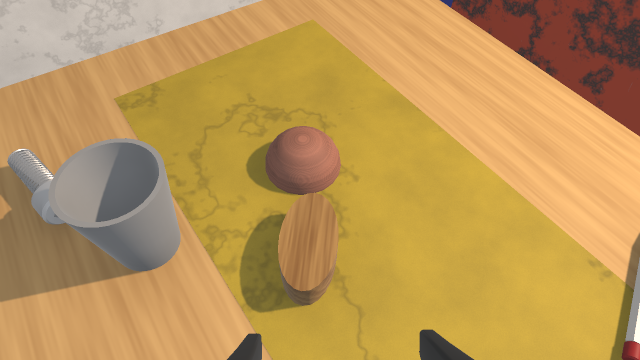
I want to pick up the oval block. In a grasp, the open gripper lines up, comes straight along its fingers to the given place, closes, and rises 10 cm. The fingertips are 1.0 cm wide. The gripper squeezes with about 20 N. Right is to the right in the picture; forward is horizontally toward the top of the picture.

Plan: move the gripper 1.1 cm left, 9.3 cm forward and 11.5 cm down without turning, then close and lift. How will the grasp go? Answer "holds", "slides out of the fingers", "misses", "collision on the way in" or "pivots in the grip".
holds
